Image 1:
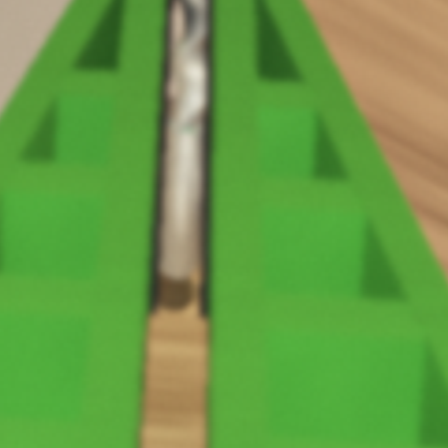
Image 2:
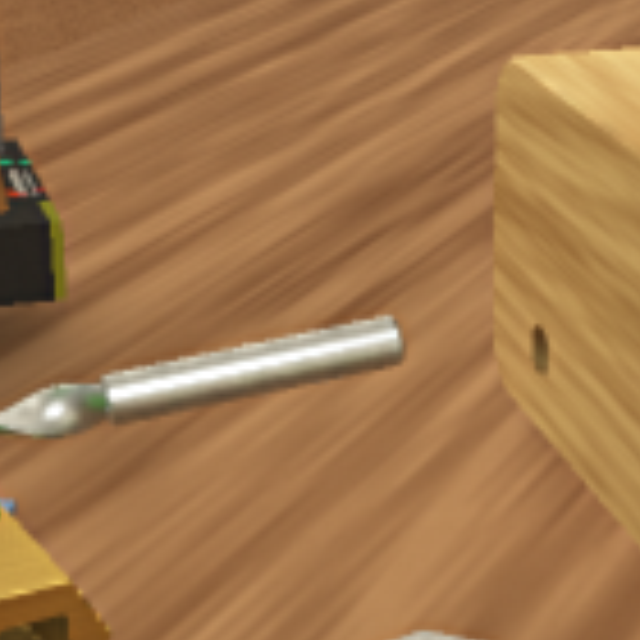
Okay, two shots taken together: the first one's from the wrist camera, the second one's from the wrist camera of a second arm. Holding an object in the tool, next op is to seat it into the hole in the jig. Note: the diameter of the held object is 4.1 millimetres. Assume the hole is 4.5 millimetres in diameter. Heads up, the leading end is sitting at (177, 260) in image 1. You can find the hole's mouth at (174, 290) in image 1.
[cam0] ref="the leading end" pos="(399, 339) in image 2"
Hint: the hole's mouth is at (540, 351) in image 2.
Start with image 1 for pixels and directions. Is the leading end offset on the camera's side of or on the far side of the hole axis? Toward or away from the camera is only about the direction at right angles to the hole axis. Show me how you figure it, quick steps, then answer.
Image 1: leading end at (177, 260), hole at (174, 290)
Image 2: leading end at (399, 339), hole at (540, 351)
Let g be the gap along the axis, d the offset away from image 1's camera, and s the offset to the right in image 1
s ≈ 0.2 mm
In image 1 it looks 2.6 mm out along the axis: 0.4 g + 0.92 d = 2.6
In image 2 it looks 11.2 mm out along the axis: 0.95 g + 0.13 d + 0.29 s = 11.2
Solving: g = 12.1 mm, d = -2.4 mm
Final answer: Camera's side
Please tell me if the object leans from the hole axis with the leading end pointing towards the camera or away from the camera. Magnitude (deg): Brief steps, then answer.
If it were straight, the object would be seen about 24° from end-on
It's seen about 31° from end-on
Its back end leans 31 - 24 = 7° away from the camera, so its leading end points towards the camera
Final answer: 7° towards
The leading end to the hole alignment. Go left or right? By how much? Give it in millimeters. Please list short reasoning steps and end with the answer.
Leading end at (177, 260), hole at (174, 290)
Gap along the axis ≈ 12.1 mm
Pushed straight in, it lands at (174, 313)
Its miss has a component of 1.7 px right
Scale that way ≈ 9.9 px/mm
Offset = 1.7 / 9.9 = 0.2 mm
Final answer: 0.2 mm left
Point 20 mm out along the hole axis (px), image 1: (179, 198)
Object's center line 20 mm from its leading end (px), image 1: (185, 137)
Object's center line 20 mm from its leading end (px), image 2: (154, 391)
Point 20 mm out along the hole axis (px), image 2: (303, 378)
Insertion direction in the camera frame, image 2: [0.95, -0.10, 0.29]
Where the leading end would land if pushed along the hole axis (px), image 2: (540, 324)
